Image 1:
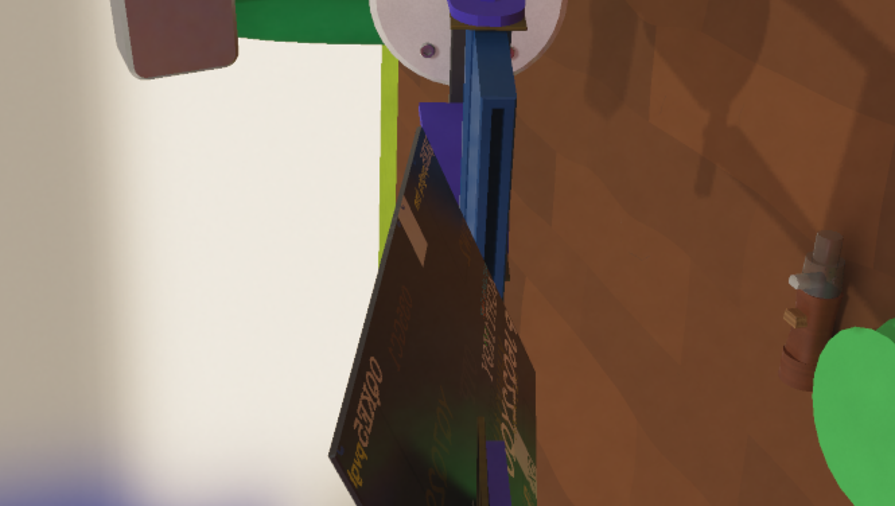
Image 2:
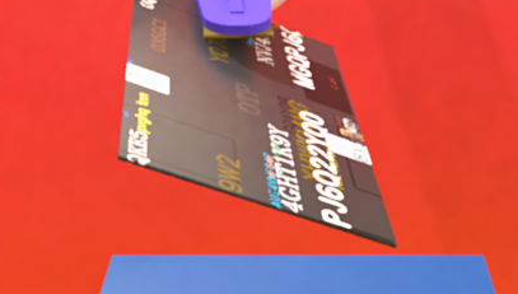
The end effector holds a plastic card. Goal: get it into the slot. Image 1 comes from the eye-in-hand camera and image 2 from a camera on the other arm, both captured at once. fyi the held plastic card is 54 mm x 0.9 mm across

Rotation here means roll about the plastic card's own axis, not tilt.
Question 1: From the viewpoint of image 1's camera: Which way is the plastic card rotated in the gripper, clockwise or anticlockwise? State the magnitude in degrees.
23.1 degrees anticlockwise
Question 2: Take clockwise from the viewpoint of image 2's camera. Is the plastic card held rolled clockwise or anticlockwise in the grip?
clockwise
